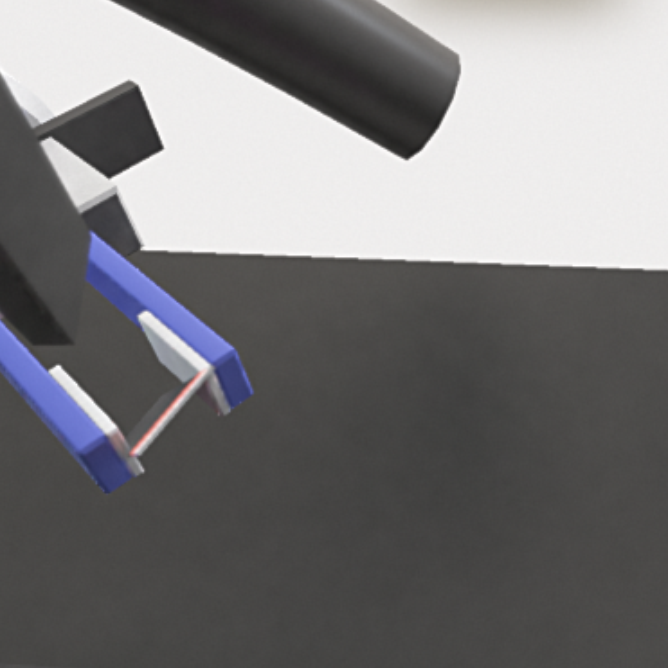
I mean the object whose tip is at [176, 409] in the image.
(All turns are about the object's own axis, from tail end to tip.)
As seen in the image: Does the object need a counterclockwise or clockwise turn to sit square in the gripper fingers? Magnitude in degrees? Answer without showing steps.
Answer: 15.1 deg clockwise
